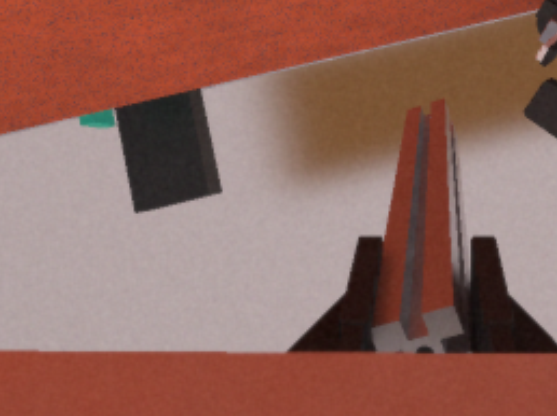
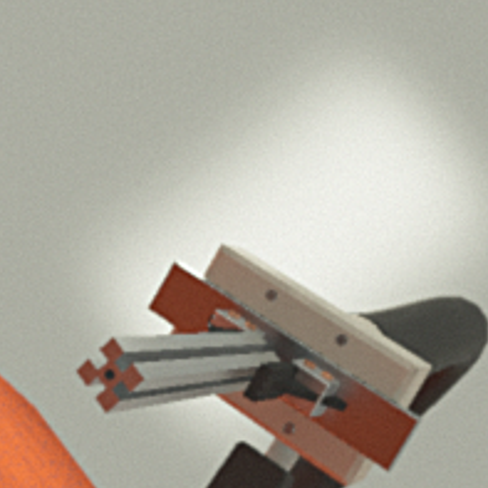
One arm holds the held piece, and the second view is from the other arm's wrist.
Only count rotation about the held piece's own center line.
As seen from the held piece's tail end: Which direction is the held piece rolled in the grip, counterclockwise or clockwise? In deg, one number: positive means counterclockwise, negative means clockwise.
19
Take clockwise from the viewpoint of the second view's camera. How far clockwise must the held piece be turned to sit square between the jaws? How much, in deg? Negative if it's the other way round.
-19
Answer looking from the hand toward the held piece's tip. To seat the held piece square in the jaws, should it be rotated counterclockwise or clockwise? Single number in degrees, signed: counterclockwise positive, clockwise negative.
-19
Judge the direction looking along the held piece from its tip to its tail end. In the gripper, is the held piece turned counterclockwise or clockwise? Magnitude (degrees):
Clockwise, 19 degrees
